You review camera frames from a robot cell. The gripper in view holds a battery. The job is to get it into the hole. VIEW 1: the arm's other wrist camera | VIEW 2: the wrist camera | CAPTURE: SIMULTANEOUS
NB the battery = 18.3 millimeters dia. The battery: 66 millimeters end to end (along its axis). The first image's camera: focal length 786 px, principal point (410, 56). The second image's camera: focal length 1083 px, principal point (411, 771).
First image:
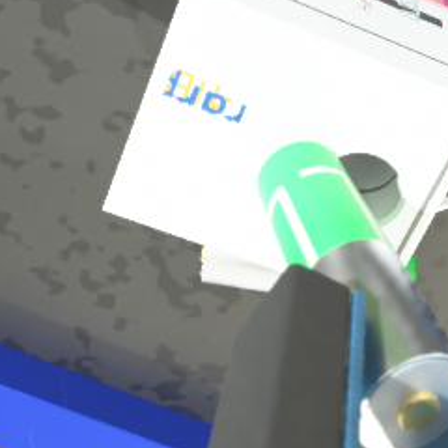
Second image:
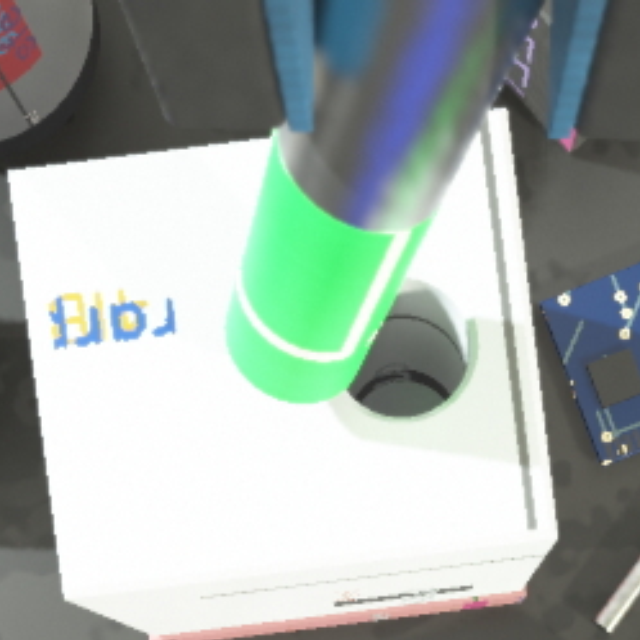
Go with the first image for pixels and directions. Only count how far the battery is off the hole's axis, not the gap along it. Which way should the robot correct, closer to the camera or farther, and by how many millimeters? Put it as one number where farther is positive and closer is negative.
+5 mm

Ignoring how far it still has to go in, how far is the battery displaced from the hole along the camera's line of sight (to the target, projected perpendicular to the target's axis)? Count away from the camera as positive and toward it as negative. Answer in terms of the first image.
-5 mm

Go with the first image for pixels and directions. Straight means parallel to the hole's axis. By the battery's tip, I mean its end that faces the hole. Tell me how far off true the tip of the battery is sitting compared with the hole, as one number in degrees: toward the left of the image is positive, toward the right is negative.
21°

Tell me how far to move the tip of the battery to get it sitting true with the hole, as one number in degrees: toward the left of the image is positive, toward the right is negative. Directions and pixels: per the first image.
-21°
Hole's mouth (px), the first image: (359, 192)
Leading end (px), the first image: (298, 178)
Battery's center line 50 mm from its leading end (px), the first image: (380, 336)
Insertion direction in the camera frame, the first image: [-0.03, -0.40, 0.92]
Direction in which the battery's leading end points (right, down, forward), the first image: [-0.38, -0.37, 0.85]
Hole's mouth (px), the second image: (400, 344)
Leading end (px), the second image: (293, 341)
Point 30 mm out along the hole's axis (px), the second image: (397, 243)
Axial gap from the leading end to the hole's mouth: 4 mm
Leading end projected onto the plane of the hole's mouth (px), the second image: (296, 352)
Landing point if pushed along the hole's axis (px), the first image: (300, 167)
